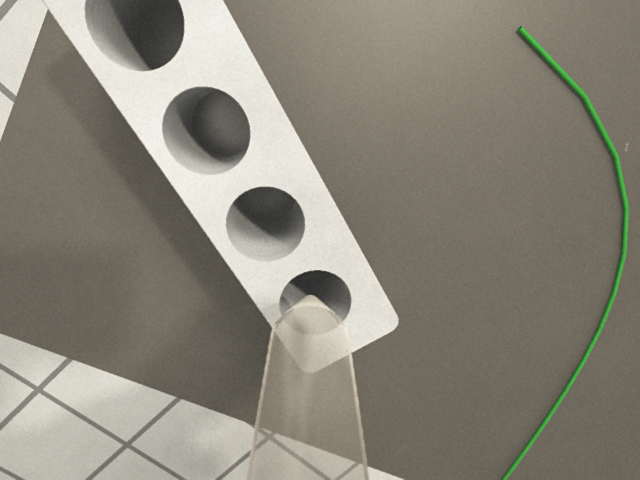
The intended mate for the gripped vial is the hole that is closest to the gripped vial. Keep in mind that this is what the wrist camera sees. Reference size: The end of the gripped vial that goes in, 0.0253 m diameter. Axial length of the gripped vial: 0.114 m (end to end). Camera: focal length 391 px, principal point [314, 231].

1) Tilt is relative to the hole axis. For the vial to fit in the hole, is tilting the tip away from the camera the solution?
Yes
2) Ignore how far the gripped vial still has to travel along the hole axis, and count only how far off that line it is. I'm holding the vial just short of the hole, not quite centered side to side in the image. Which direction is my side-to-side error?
Leftward.
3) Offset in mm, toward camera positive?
2.6 mm
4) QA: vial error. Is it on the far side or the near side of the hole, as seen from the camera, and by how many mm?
Near side, 2.6 mm
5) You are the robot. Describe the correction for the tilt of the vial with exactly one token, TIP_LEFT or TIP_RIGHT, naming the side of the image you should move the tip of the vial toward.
TIP_LEFT
